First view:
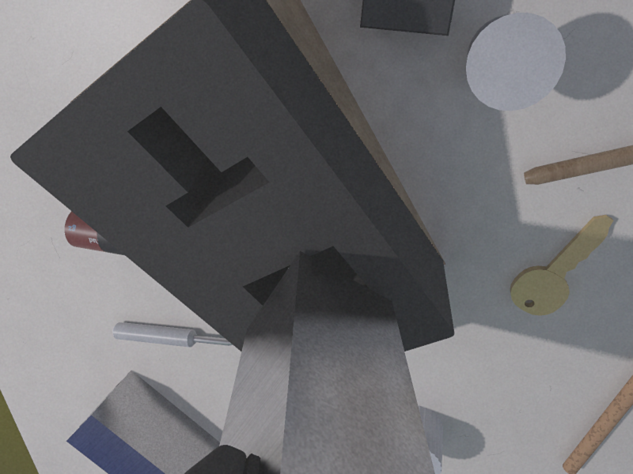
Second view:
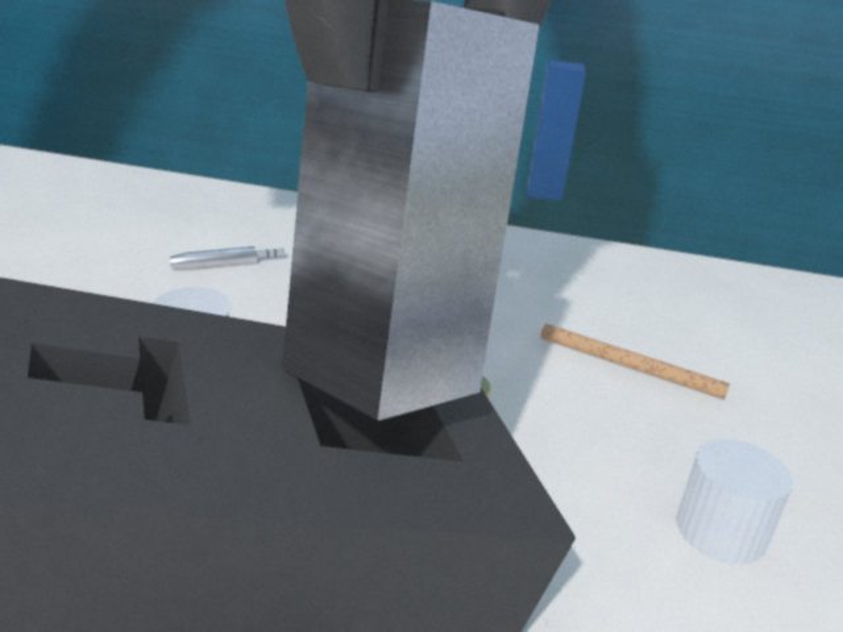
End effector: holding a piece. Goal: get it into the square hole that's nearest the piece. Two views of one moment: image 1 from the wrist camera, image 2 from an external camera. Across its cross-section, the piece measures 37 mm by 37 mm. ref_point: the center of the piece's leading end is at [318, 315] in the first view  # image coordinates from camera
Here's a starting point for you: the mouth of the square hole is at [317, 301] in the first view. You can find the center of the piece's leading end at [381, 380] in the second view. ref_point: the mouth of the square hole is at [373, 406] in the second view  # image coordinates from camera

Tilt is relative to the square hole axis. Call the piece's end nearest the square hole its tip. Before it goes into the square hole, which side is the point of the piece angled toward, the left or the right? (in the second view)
It's angled toward the right.
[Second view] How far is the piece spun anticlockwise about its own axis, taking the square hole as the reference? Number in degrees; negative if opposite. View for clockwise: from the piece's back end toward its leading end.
24
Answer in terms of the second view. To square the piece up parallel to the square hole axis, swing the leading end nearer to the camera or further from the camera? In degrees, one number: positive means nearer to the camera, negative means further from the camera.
-7
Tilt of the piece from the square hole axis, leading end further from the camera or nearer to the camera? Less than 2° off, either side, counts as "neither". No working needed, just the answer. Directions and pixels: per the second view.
Nearer
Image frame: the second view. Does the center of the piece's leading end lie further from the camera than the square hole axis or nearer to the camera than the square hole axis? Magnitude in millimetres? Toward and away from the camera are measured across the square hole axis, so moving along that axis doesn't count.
Further, 1.0 mm
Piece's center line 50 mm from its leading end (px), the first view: [317, 428]
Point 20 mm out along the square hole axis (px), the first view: [312, 346]
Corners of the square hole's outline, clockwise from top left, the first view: [242, 286], [333, 245], [392, 315], [305, 345]
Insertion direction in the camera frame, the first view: [0.09, -0.65, 0.75]
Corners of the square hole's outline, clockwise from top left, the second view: [289, 354], [416, 374], [464, 462], [320, 446]
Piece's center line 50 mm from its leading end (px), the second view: [405, 191]
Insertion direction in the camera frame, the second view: [-0.36, 0.85, 0.39]
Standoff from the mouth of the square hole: 7.5 mm
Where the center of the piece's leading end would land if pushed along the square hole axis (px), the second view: [371, 403]
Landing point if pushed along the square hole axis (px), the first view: [320, 299]
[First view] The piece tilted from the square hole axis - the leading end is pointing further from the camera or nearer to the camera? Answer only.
Further
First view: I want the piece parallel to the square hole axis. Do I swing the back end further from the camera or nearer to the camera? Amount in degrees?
Further, 16°
